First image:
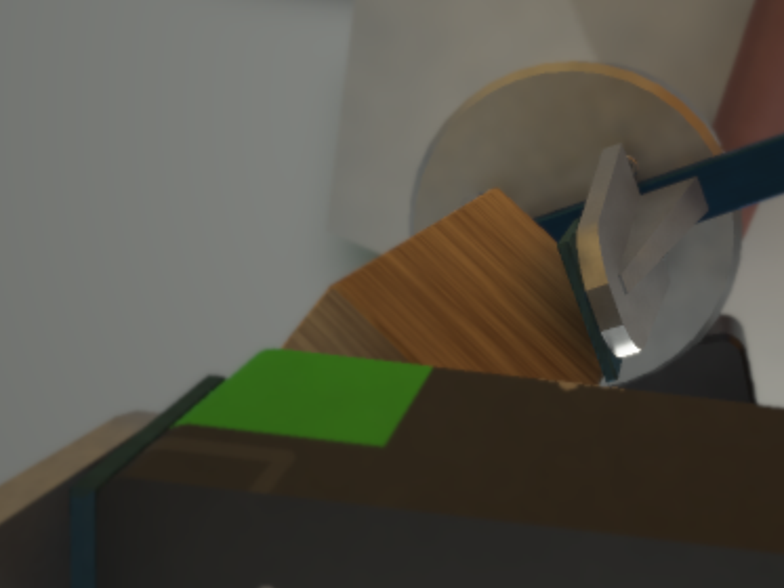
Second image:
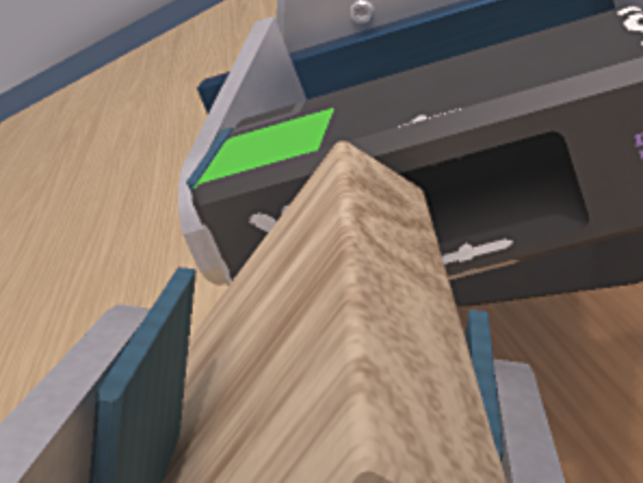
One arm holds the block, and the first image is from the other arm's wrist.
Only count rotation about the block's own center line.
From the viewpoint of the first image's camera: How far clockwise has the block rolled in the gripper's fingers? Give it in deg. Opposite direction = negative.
-29
